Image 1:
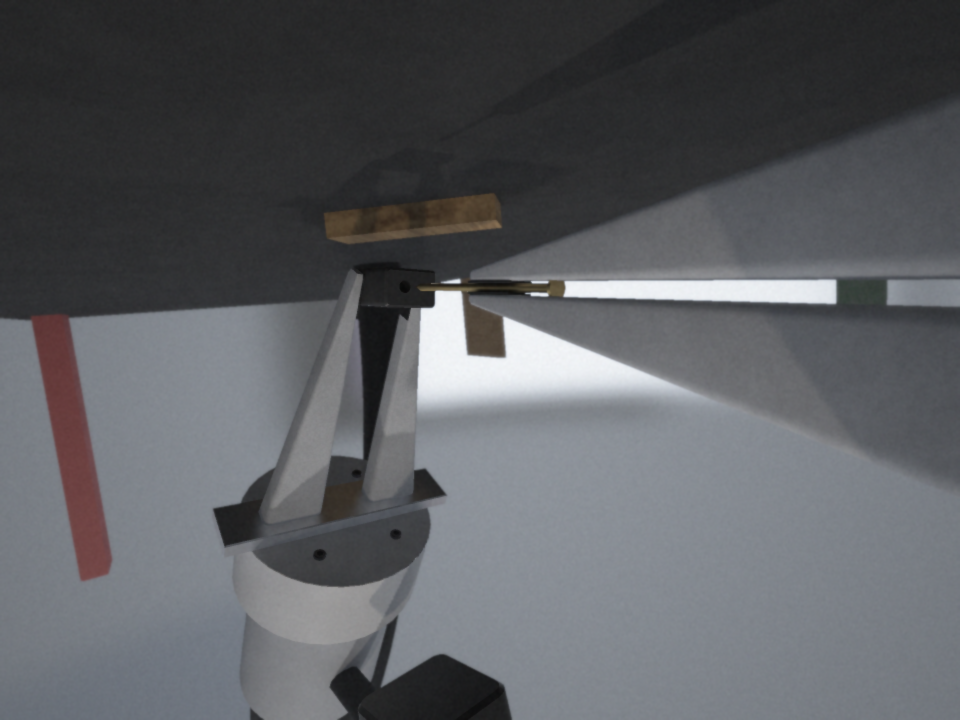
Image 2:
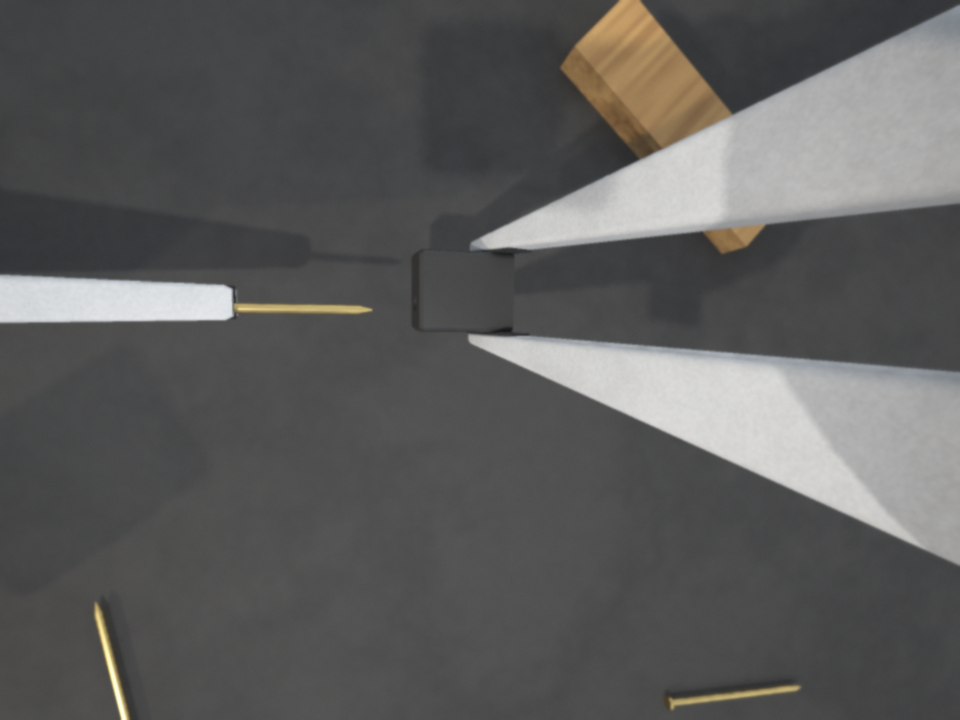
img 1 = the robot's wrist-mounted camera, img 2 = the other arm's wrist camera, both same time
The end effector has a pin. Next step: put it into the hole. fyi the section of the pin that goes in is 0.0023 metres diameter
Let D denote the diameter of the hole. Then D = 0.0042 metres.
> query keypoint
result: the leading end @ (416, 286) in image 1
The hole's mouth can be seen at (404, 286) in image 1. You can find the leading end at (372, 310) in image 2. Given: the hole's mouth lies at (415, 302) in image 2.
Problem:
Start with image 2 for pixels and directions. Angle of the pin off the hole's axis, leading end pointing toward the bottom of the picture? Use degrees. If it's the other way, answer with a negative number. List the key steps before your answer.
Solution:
Leading end at (372, 310)
30 mm back along its center line: (238, 308)
If it were straight, that would be at (238, 308)
The difference has a component of 0.0 px toward the bottom of the picture
At about 4.41 px/mm, that's 0.0 / 4.41 = 0.0 mm
Its tail end leans asin(0.0 / 30) = 0° that way
=> 0
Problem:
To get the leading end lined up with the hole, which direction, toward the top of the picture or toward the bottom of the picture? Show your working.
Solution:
Leading end at (372, 310), hole at (415, 302)
Gap along the axis ≈ 10.6 mm
Pushed straight in, it lands at (415, 310)
Its miss has a component of 8.2 px toward the bottom of the picture
Scale that way ≈ 4.0 px/mm
Offset = 8.2 / 4.0 = 2.0 mm
=> Up
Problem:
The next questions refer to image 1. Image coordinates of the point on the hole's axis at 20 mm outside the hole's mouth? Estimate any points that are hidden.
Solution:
(437, 286)
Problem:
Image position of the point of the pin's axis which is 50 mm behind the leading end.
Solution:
(523, 288)
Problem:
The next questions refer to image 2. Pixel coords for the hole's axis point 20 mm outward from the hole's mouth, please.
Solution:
(332, 300)
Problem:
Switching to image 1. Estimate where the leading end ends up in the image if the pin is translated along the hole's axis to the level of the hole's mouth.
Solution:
(399, 286)
